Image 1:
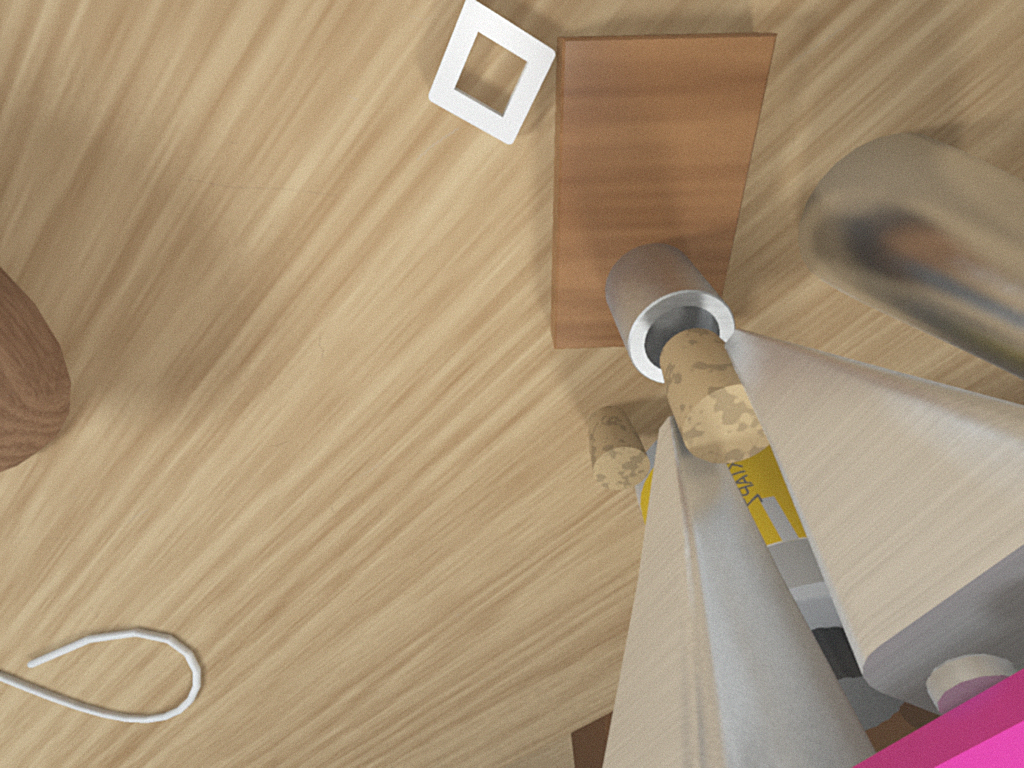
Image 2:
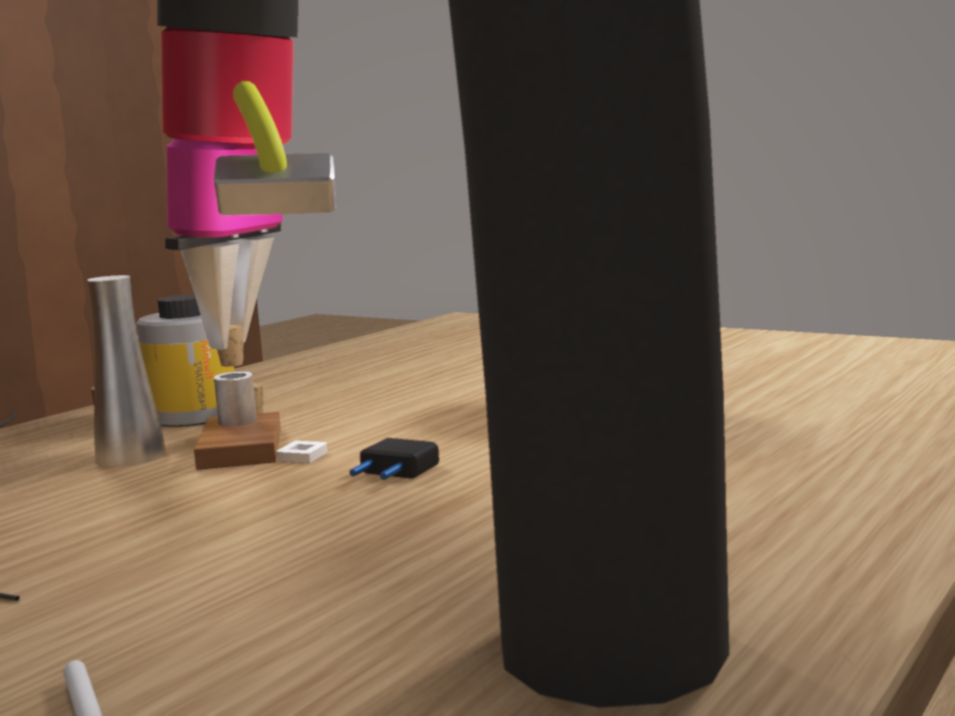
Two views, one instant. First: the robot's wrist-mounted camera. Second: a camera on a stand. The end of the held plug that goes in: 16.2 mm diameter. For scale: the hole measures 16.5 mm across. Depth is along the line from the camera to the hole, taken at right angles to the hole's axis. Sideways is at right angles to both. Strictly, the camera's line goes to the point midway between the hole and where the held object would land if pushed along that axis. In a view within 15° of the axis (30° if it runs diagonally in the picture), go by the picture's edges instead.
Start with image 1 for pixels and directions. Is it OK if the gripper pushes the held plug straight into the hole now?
Yes. It's lined up and straight, so push it straight in.
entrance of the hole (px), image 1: (681, 340)
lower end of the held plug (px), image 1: (691, 356)
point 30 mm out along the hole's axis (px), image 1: (732, 424)
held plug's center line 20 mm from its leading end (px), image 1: (726, 414)
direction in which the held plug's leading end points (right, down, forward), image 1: [-0.03, -0.55, 0.83]
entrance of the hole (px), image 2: (233, 375)
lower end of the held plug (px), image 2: (231, 364)
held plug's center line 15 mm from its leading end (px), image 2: (229, 340)
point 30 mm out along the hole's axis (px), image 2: (228, 327)
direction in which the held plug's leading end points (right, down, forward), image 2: [0.05, 0.98, 0.20]
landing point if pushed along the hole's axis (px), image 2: (233, 375)
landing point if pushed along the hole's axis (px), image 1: (681, 340)
